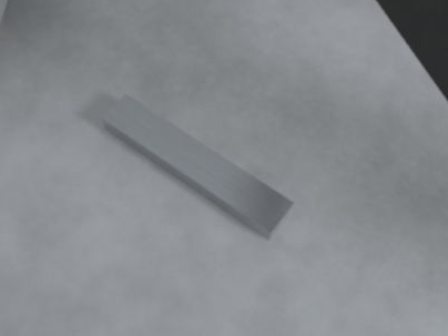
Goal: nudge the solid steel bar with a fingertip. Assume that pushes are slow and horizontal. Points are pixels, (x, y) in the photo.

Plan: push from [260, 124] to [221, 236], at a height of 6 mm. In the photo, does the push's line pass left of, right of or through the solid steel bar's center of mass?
Right of it

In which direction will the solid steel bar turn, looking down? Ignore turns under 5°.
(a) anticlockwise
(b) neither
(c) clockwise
c
